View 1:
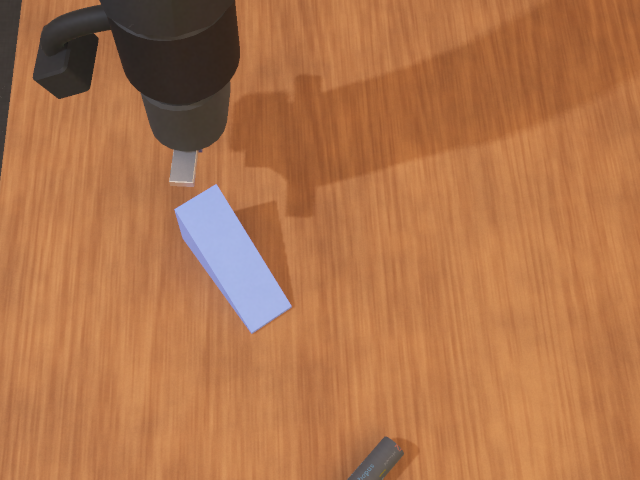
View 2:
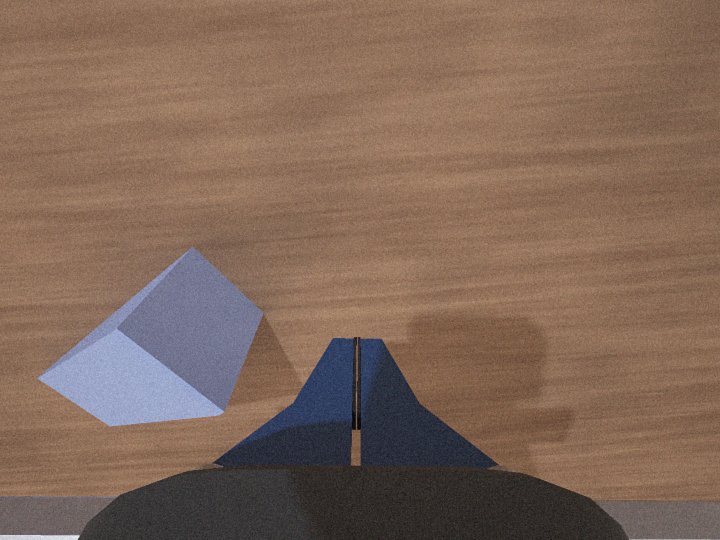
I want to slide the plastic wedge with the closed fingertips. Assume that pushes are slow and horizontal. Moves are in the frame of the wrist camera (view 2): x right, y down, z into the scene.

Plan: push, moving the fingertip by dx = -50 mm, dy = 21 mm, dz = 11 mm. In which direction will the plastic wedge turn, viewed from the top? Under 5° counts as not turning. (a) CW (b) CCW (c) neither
a
